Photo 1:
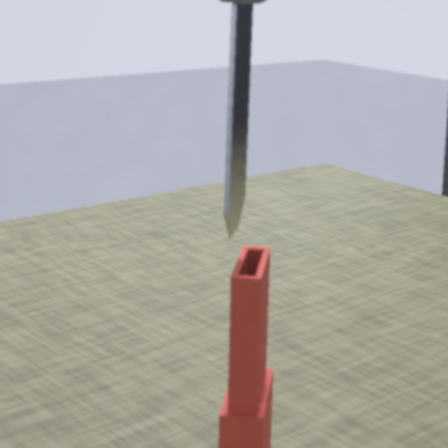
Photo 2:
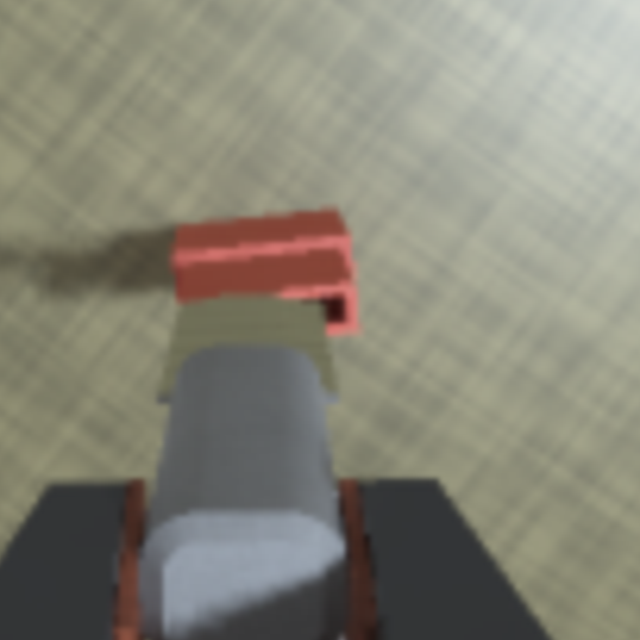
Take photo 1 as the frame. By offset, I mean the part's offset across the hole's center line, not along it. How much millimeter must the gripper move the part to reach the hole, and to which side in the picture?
5.2 mm to the right
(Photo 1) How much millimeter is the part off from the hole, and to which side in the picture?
5.2 mm to the left
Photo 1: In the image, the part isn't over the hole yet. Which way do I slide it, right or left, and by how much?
Right, 5.2 mm
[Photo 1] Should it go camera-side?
No.
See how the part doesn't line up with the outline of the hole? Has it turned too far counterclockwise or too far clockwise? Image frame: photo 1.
clockwise
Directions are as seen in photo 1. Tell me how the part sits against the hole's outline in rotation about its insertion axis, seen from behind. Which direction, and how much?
Clockwise, 6 degrees
